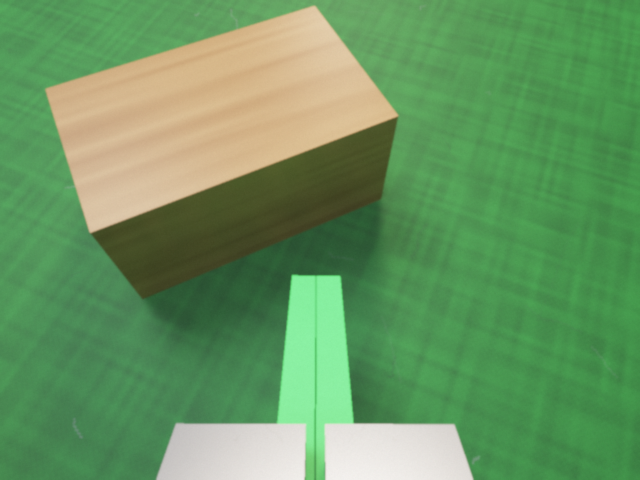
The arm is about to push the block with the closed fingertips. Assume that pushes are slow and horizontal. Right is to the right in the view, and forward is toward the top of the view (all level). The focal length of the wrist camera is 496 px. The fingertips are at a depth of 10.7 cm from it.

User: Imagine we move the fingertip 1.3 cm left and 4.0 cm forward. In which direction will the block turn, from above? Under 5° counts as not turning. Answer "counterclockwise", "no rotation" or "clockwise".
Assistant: counterclockwise
